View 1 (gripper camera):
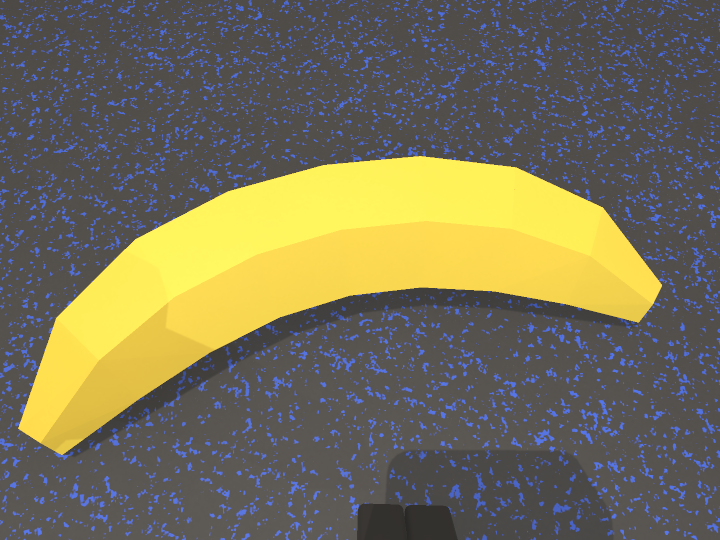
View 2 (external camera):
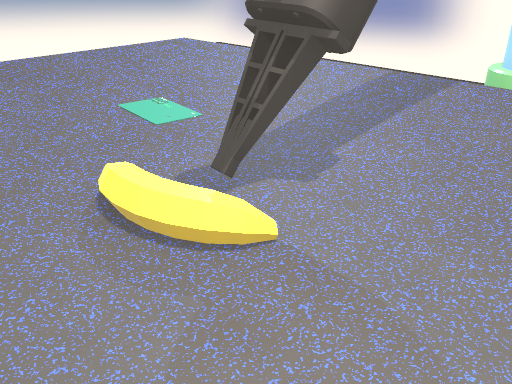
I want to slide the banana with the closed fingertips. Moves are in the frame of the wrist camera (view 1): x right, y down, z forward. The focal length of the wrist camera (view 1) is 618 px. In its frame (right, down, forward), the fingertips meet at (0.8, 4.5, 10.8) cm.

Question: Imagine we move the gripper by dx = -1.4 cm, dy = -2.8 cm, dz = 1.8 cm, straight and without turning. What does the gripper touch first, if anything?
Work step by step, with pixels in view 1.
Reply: Path of the gripper's tip: (403, 528) to (329, 356)
Height above the table: 1.3 cm to 0.9 cm
Nothing is in the way.
Answer: Nothing

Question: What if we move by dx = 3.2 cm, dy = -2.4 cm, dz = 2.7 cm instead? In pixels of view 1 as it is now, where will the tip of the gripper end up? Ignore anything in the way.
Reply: (540, 367)

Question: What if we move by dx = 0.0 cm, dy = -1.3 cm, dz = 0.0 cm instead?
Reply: (403, 453)

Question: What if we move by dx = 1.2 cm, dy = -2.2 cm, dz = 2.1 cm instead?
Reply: (455, 381)
